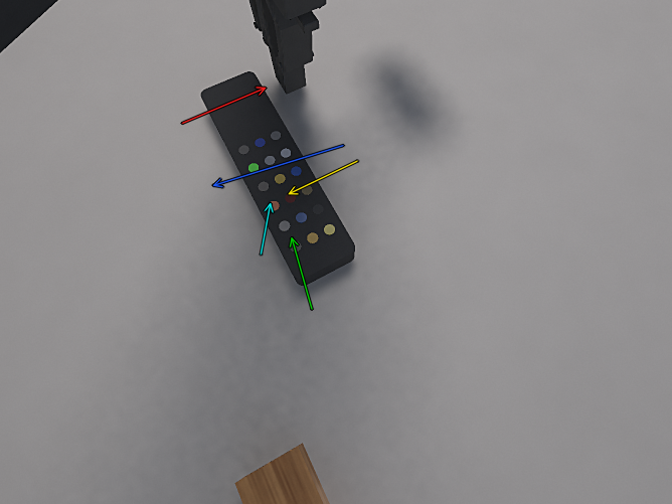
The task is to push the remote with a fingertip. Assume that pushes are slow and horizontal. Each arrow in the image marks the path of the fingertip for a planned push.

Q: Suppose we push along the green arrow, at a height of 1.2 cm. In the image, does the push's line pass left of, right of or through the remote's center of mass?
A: Through it

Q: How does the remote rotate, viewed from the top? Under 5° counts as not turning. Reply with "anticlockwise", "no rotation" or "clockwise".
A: no rotation
